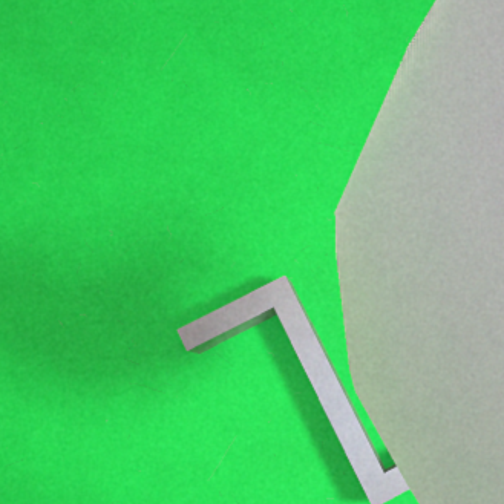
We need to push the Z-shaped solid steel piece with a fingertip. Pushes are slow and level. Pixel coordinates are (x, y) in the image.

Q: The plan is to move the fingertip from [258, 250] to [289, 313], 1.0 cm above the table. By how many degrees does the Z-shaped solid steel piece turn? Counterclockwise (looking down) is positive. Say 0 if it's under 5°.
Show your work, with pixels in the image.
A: In the image, it goes mostly down.
The center of mass is at [330, 388].
The push's line passes through the center of mass.
Pushing down, through the center of mass, slides it with almost no turn.
Answer: 0
